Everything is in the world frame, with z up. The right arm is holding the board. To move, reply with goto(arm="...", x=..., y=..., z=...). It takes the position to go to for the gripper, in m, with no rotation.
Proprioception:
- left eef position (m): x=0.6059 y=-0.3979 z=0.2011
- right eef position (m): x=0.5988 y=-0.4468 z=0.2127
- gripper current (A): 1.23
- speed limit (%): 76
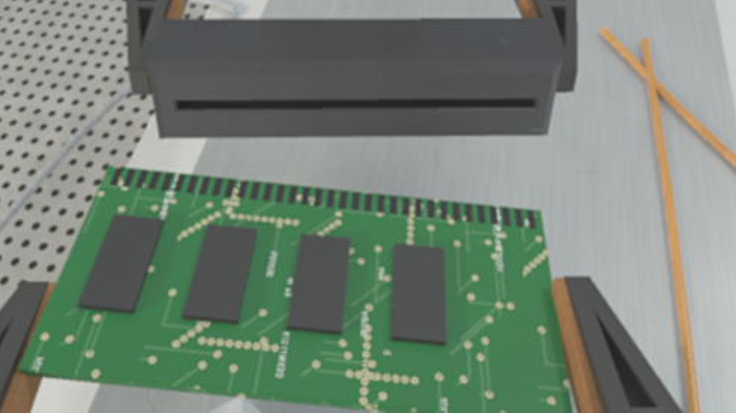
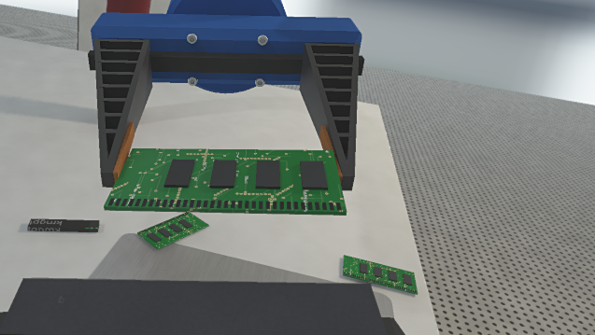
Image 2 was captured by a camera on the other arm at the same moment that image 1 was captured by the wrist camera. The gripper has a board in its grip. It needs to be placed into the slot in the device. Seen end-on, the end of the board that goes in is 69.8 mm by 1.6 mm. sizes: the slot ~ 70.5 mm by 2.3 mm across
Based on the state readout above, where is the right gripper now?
x=0.5988 y=-0.4468 z=0.2127
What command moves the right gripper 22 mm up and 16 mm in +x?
goto(arm="right", x=0.6148, y=-0.4468, z=0.2347)
